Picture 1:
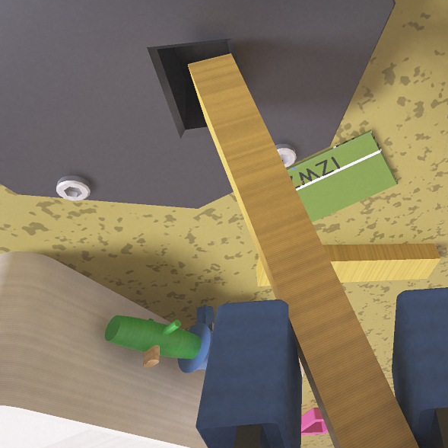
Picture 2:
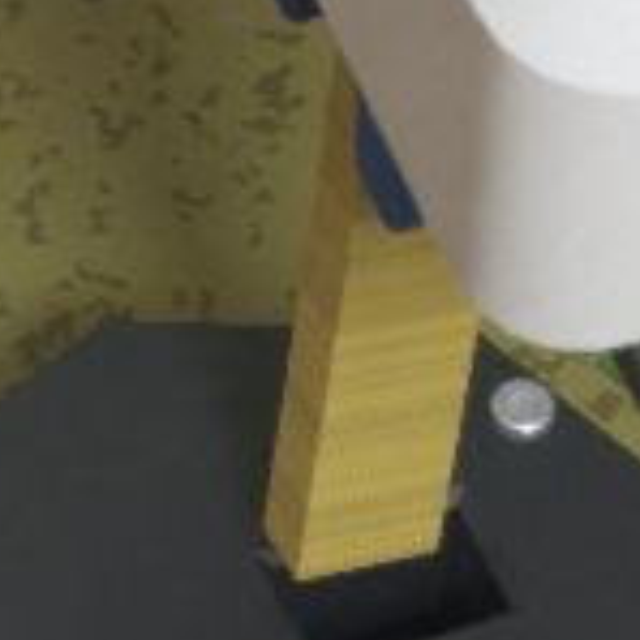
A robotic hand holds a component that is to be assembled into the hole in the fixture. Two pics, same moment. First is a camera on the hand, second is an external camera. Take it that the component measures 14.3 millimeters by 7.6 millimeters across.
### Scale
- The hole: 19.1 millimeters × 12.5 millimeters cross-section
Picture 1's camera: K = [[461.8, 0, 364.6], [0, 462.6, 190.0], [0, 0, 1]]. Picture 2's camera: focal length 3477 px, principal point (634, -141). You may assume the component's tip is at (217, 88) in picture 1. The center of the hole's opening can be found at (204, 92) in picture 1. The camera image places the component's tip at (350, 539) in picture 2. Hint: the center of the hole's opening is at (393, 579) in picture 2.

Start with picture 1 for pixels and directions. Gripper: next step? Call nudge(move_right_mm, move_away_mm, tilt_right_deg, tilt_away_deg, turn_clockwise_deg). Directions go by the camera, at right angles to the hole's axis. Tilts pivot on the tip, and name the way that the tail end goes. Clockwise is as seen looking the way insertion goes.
nudge(-2.3, 3.9, -14, -7, 0)
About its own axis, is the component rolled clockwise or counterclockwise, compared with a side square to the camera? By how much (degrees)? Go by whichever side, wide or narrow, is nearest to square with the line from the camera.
6° clockwise
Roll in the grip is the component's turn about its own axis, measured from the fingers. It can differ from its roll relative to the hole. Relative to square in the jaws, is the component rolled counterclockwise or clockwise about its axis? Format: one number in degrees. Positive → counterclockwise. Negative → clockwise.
-3
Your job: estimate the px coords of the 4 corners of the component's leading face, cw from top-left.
(187, 64), (231, 53), (243, 109), (205, 120)
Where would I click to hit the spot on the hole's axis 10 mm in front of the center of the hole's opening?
(205, 124)
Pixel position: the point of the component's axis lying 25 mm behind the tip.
(262, 191)
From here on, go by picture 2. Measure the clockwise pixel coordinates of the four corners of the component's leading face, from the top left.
(263, 528), (401, 499), (436, 550), (296, 581)
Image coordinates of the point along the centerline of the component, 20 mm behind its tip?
(379, 366)
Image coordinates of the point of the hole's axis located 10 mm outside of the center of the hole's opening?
(401, 516)
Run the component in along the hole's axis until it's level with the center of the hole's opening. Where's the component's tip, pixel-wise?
(346, 565)
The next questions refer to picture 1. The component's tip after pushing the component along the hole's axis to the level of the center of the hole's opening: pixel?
(216, 75)
